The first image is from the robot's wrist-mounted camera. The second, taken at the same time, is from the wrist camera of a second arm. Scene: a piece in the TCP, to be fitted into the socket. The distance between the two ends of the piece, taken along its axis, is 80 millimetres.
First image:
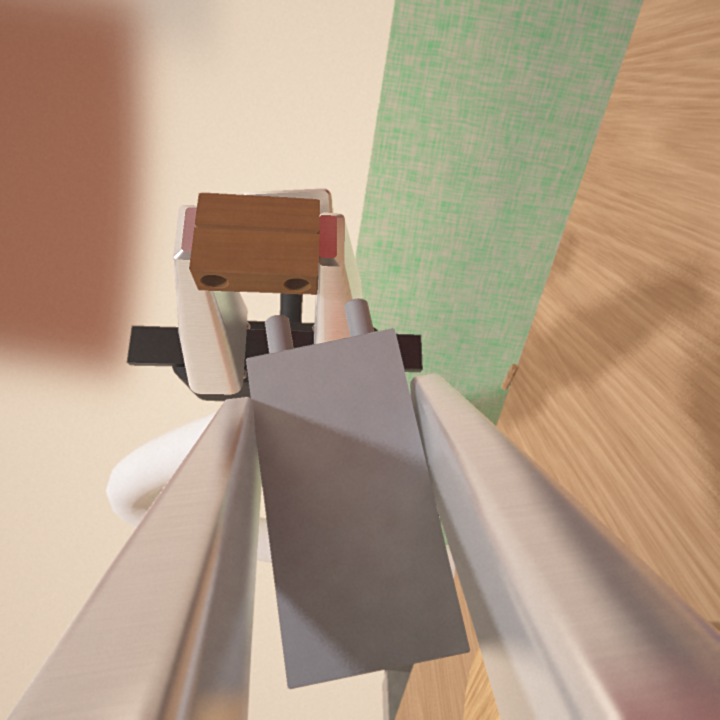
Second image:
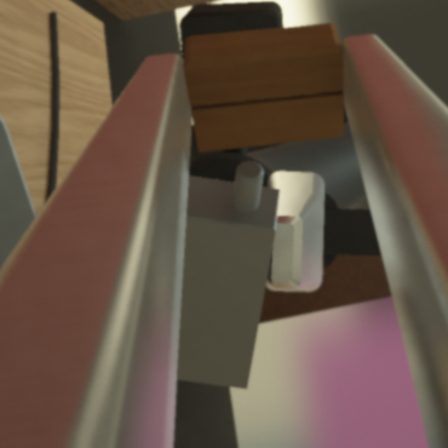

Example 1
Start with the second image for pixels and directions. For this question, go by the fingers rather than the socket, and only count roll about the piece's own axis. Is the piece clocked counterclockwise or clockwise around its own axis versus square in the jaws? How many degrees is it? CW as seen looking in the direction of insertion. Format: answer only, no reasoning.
counterclockwise, 4.9°

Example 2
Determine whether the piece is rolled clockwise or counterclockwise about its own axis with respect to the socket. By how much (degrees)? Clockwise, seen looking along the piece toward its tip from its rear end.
counterclockwise, 9.9°

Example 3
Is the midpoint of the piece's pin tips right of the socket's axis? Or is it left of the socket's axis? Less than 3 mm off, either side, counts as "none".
left

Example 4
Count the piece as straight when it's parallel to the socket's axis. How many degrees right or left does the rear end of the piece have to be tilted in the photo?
10.5° right.

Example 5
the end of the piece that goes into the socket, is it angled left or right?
right
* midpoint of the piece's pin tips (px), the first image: (316, 310)
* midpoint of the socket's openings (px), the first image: (256, 283)
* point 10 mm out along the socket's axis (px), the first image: (253, 319)
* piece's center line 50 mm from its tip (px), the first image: (352, 510)
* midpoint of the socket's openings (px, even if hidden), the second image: (270, 128)
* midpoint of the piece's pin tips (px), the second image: (204, 162)
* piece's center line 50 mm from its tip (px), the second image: (193, 297)
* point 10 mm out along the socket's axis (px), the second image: (273, 160)
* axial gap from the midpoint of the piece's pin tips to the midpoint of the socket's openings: 6 mm
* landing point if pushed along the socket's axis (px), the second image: (200, 143)
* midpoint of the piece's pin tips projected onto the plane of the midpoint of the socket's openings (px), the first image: (316, 290)

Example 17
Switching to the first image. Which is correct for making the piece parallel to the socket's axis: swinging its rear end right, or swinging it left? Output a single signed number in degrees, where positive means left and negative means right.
10.5

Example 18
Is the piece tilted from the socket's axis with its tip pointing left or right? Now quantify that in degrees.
left, 10.5°
